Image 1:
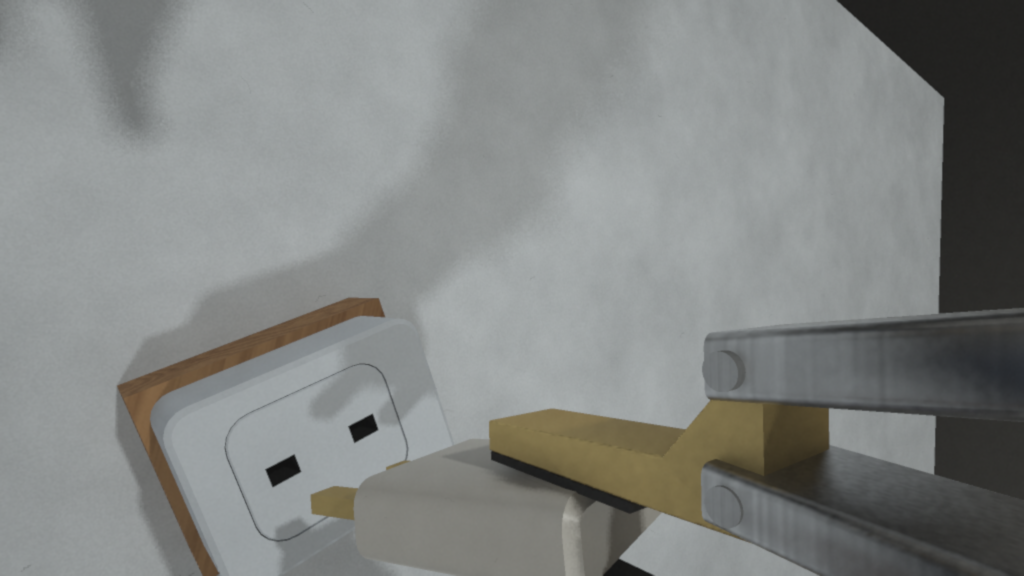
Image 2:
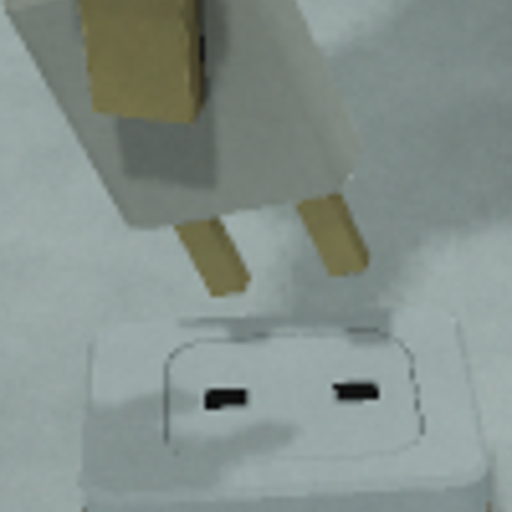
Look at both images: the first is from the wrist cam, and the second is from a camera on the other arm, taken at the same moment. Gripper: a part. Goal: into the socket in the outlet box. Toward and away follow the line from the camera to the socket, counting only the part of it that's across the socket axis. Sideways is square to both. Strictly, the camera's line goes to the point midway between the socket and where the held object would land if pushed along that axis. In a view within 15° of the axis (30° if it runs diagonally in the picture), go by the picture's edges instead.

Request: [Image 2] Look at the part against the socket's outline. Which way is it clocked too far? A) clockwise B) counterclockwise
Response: A
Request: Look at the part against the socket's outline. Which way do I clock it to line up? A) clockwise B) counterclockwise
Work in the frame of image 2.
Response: B
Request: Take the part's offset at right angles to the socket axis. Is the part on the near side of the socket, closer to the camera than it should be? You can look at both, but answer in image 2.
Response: No
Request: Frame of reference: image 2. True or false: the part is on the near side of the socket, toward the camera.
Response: False
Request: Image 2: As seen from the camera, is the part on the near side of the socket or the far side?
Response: far
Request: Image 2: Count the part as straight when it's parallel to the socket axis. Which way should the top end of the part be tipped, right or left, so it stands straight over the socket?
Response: It should be tipped right.
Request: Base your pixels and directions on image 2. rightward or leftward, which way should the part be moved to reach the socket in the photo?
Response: leftward
